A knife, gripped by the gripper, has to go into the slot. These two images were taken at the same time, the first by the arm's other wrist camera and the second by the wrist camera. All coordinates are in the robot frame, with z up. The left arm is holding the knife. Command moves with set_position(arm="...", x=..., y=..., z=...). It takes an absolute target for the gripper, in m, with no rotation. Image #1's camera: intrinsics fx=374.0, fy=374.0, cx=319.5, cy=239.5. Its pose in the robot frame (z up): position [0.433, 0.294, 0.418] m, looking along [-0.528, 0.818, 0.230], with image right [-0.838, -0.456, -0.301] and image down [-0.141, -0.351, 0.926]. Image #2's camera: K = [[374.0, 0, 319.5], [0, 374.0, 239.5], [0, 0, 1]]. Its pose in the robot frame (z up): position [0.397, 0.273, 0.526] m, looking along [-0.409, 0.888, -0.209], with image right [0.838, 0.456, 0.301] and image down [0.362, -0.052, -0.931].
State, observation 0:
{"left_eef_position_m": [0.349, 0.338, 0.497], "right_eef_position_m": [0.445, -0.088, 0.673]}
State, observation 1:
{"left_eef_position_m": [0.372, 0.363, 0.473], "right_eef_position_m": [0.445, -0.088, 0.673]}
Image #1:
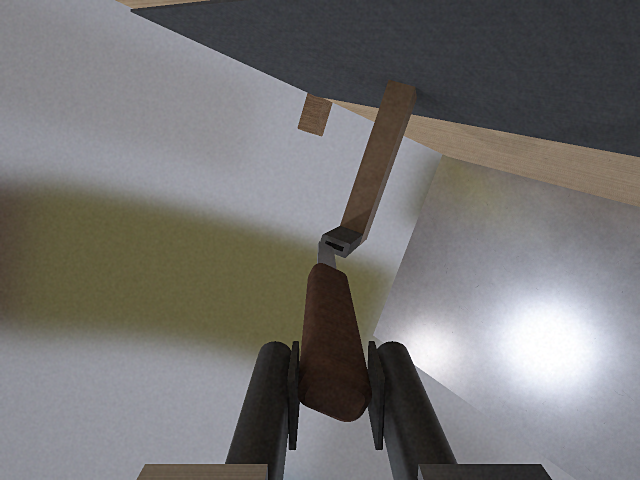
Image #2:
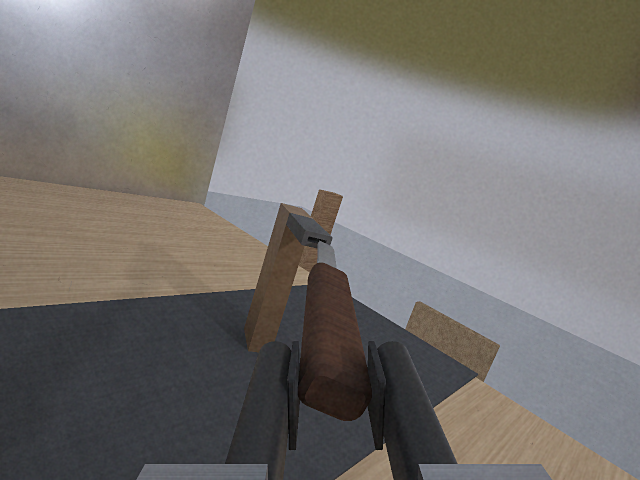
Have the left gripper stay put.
set_position(arm="left", x=0.372, y=0.363, z=0.473)
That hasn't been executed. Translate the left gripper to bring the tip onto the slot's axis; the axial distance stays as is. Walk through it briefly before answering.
Now at [0.372, 0.363, 0.473]
Move by [-0.004, -0.004, 0.000]
x: 0.372 - 0.004 = 0.368
y: 0.363 - 0.004 = 0.359
z: 0.473 + 0.000 = 0.473
=> set_position(arm="left", x=0.368, y=0.359, z=0.473)
